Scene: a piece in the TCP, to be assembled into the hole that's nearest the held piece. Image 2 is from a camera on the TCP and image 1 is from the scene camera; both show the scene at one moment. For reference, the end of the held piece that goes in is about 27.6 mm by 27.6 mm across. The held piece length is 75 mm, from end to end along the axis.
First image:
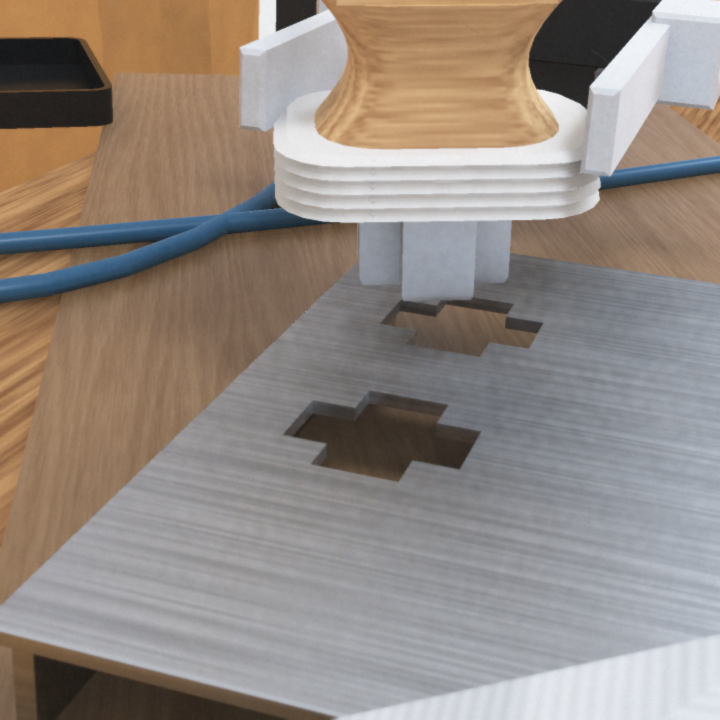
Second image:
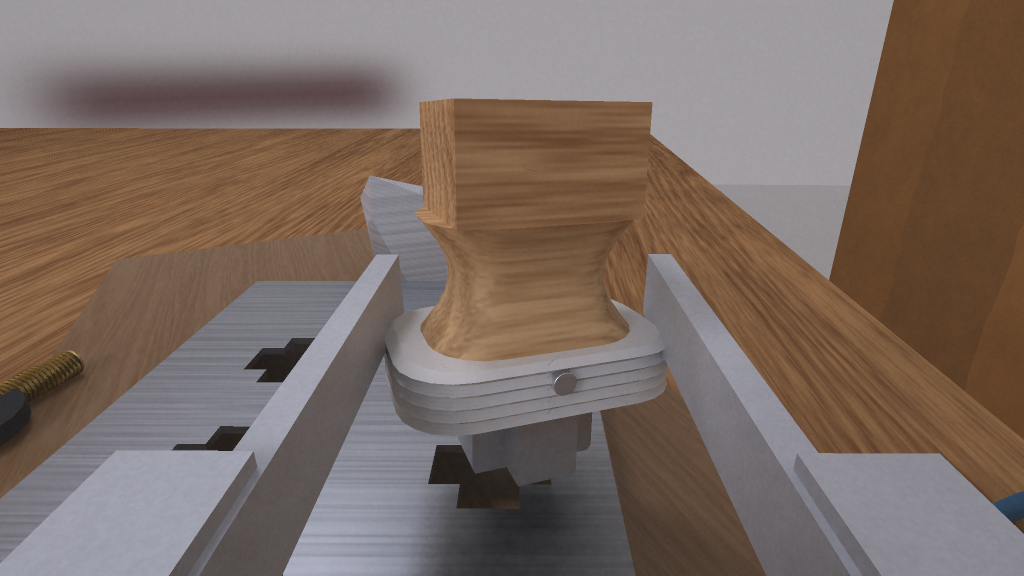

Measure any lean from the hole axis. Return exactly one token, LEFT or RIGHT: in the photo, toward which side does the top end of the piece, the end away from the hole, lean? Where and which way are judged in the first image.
LEFT
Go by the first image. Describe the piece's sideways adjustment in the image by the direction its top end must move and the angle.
Right, 2°
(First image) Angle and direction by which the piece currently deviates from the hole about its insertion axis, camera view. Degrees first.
21° counterclockwise
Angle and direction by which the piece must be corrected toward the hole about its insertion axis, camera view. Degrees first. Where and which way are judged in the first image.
21° clockwise
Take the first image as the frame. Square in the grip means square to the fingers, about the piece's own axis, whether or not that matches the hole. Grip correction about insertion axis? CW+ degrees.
+21°
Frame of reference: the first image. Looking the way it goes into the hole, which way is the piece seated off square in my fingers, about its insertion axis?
Counterclockwise
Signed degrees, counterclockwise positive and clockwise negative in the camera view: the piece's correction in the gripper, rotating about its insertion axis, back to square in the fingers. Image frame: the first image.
-21°
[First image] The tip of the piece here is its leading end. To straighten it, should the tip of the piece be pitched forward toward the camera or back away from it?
The tip should be pitched forward toward the camera.
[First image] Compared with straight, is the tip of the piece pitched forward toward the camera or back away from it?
The tip is pitched back away from the camera.
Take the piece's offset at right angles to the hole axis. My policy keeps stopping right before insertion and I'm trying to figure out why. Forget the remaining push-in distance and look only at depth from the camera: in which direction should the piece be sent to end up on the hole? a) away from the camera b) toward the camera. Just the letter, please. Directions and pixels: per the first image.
b
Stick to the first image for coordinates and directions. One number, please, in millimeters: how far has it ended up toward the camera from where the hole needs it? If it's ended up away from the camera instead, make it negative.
-5.3 mm
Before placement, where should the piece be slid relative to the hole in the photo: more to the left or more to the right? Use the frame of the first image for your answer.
It should be slid more to the right.
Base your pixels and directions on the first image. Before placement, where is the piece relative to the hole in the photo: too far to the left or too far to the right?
It's too far to the left.
